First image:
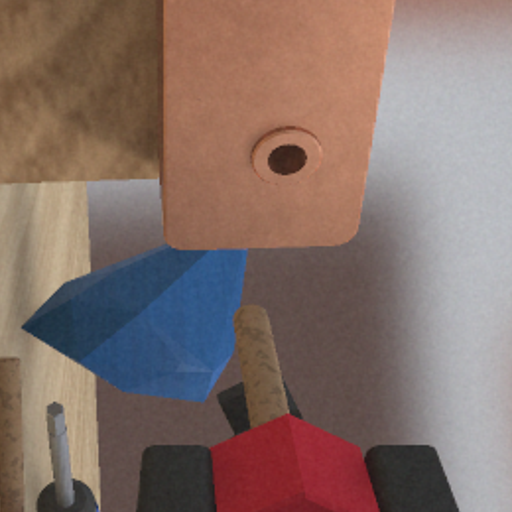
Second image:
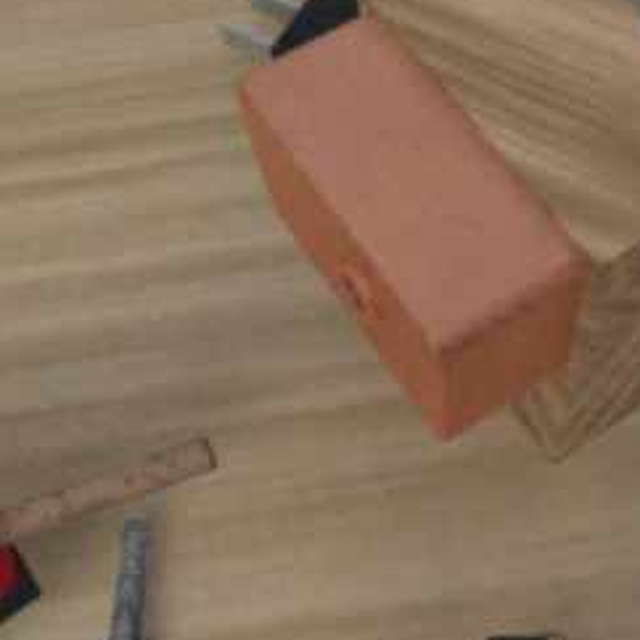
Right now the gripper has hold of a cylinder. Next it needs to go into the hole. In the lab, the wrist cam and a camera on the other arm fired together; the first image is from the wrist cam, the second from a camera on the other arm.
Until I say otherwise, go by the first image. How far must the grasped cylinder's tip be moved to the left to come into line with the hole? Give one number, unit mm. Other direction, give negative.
-10.3
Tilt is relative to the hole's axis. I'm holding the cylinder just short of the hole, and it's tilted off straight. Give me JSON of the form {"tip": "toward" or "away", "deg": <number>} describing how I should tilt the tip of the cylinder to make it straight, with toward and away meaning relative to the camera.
{"tip": "toward", "deg": 13}
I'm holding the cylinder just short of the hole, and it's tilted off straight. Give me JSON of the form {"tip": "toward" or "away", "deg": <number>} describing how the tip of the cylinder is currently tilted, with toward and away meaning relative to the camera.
{"tip": "away", "deg": 13}
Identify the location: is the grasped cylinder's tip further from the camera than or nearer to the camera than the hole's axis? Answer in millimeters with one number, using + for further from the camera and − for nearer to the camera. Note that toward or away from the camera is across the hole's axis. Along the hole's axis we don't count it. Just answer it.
4.2
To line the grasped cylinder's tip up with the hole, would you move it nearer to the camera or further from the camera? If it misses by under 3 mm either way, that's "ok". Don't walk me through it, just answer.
Nearer
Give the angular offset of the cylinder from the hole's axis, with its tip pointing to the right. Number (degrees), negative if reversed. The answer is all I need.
-2
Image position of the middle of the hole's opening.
x=287, y=159
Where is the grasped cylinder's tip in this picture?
x=250, y=317
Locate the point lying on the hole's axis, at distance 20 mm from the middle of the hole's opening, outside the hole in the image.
x=305, y=240
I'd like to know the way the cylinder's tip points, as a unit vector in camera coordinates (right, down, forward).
[0.02, -0.46, 0.89]
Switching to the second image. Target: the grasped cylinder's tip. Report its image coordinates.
x=211, y=452
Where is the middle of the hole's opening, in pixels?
x=353, y=293
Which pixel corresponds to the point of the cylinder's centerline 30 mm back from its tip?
x=13, y=523
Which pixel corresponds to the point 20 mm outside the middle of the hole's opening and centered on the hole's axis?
x=236, y=361
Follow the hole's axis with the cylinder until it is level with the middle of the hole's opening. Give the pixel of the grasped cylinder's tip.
x=380, y=351
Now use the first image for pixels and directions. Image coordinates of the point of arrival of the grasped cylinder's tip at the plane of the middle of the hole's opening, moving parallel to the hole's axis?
x=230, y=189
